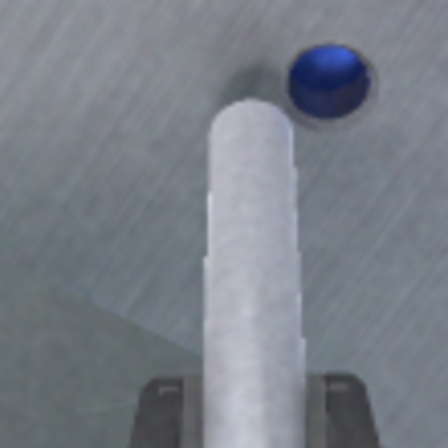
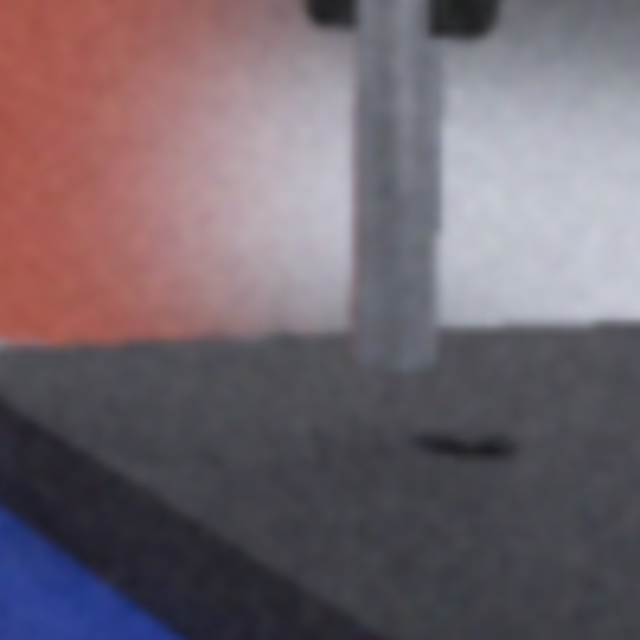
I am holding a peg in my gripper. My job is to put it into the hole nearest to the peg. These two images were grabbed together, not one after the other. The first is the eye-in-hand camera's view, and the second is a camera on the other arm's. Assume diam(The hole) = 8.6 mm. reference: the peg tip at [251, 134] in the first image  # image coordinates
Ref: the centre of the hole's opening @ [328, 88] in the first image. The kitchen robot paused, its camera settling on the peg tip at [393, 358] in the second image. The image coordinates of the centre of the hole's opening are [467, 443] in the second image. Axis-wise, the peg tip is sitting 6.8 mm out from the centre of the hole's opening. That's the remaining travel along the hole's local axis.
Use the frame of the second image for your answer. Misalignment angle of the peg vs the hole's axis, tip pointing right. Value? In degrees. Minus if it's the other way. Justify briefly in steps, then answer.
Tip at [393, 358]
30 mm back along its center line: [400, 33]
If it were straight, that would be at [414, 32]
The difference has a component of 13.4 px left
At about 11.21 px/mm, that's 13.4 / 11.21 = 1.2 mm
Its rear end leans asin(1.2 / 30) = 2° that way, so its tip points right
=> 2

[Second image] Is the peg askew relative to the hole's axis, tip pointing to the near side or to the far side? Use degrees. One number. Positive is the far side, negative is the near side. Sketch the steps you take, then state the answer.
If it were straight, the peg would be seen about 79° from end-on
It's seen about 75° from end-on
Its rear end leans 79 - 75 = 4° to the near side, so its tip points to the far side
=> 4

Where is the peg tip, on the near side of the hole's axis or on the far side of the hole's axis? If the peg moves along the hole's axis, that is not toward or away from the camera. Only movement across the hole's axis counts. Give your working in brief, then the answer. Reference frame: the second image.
The second image: tip at [393, 358], hole at [467, 443]
The first image: tip at [251, 134], hole at [328, 88]
Let g be the gap along the axis, d the offset away from the second image's camera, and s the offset to the right in the second image
s ≈ -7.3 mm
In the second image it looks 7.4 mm out along the axis: 0.97 g + 0.23 d = 7.4
In the first image it looks 3.5 mm out along the axis: 0.54 g - 0.78 d - 0.32 s = 3.5
Solving: g = 6.9 mm, d = 3.3 mm
=> Far side

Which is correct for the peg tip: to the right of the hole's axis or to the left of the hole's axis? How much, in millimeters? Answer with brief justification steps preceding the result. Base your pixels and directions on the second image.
Tip at [393, 358], hole at [467, 443]
Gap along the axis ≈ 6.8 mm
Pushed straight in, it lands at [388, 430]
Its miss has a component of 79.3 px left
Scale that way ≈ 10.9 px/mm
Offset = 79.3 / 10.9 = 7.3 mm
=> Left, 7.3 mm
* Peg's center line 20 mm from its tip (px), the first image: [252, 291]
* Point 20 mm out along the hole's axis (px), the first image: [341, 215]
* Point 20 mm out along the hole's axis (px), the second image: [482, 226]
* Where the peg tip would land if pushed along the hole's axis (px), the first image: [251, 94]
